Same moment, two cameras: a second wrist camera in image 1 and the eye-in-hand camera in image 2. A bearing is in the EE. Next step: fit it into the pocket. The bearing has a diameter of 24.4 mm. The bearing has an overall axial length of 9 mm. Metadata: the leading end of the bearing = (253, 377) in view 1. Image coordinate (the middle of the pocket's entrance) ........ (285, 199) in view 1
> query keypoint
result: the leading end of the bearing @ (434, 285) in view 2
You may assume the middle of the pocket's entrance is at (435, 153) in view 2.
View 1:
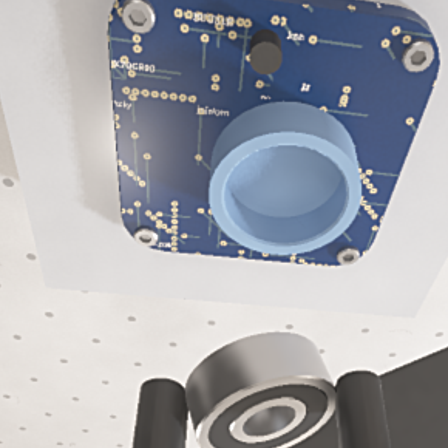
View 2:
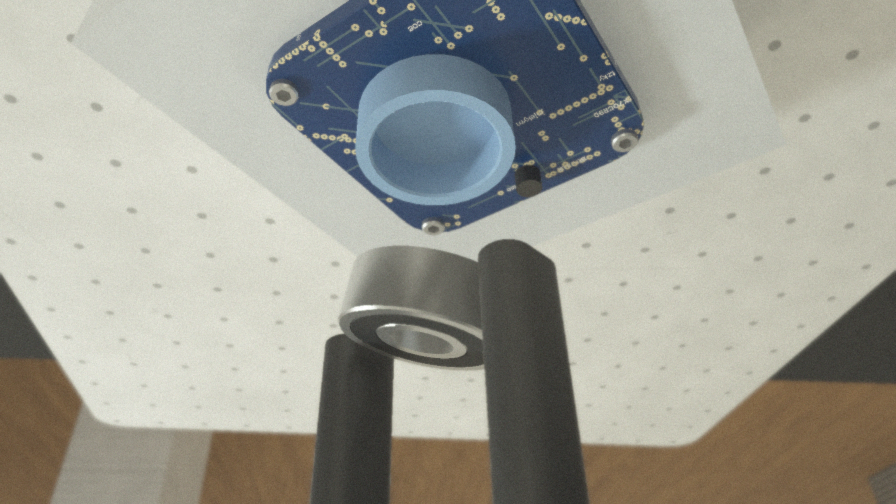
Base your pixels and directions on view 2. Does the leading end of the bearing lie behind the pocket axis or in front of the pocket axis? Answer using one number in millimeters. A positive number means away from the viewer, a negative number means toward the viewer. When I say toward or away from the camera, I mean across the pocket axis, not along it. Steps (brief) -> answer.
View 2: leading end at (434, 285), pocket at (435, 153)
View 1: leading end at (253, 377), pocket at (285, 199)
Let g be the gap along the axis, d the offset away from view 2's camera, and s the offset to the right in view 2
s ≈ -0.5 mm
In view 2 it looks 19.1 mm out along the axis: 0.7 g + 0.71 d = 19.1
In view 1 it looks 29.5 mm out along the axis: 0.63 g - 0.54 d - 0.56 s = 29.5
Solving: g = 37.6 mm, d = -10.2 mm
Answer: -10.2
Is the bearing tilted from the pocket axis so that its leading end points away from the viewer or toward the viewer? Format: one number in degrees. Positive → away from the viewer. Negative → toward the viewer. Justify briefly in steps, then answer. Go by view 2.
If it were straight, the bearing would be seen about 56° from end-on
It's seen about 68° from end-on
Its back end leans 68 - 56 = 12° away from the viewer, so its leading end points toward the viewer
Answer: -12
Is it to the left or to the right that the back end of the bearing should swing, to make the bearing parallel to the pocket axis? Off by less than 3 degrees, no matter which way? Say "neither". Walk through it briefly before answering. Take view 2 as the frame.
Leading end at (434, 285)
10 mm back along its center line: (419, 349)
If it were straight, that would be at (434, 345)
The difference has a component of 15.3 px to the left
At about 7.2 px/mm, that's 15.3 / 7.2 = 2.1 mm
Its back end leans asin(2.1 / 10) = 12° that way, so its leading end points to the right
Answer: Right
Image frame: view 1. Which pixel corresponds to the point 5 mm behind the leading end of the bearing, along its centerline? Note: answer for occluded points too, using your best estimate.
(262, 401)
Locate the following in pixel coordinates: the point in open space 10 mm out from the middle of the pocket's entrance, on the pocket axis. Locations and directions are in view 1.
(287, 234)
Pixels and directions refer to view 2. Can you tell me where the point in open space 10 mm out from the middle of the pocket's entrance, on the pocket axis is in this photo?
(436, 191)
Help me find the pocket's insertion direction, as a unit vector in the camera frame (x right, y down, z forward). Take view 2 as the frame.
[-0.02, -0.80, 0.60]
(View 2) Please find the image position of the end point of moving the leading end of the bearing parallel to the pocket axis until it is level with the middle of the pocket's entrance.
(432, 112)
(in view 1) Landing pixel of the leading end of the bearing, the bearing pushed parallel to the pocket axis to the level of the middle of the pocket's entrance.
(253, 229)
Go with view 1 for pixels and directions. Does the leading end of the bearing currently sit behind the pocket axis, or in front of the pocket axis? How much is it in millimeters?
Behind, 7.8 mm
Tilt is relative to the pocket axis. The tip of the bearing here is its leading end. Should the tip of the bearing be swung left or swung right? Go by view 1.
It should be swung right.
